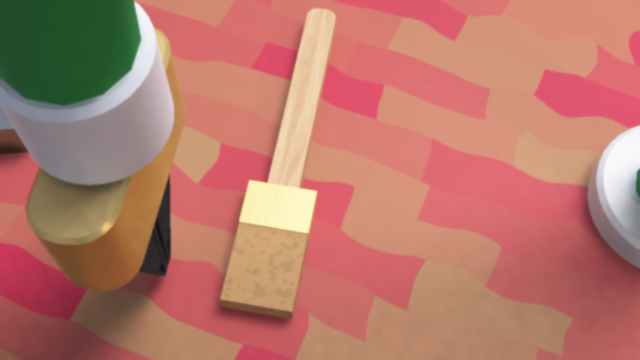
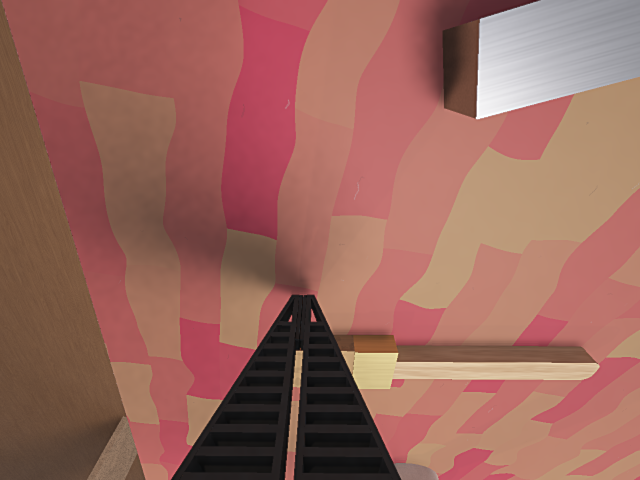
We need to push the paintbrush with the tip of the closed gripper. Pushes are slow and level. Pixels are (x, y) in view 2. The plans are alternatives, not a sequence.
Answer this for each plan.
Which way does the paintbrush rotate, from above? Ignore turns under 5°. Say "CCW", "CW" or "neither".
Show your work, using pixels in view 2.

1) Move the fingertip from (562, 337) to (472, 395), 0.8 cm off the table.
Center of mass: (408, 362)
Looking along the push, its line passes 6.2 cm left of the center of mass.
Pushing on the left turns it clockwise.
Answer: CW

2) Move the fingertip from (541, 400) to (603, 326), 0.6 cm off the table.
Center of mass: (408, 362)
Looking along the push, its line passes 10.8 cm right of the center of mass.
Pushing on the right turns it counterclockwise.
Answer: CCW

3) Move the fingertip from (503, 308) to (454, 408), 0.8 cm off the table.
Center of mass: (408, 362)
Looking along the push, its line passes 4.3 cm left of the center of mass.
Pushing on the left turns it clockwise.
Answer: CW

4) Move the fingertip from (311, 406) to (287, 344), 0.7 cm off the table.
Center of mass: (408, 362)
Looking along the push, its line passes 7.3 cm left of the center of mass.
Pushing on the left turns it clockwise.
Answer: CW
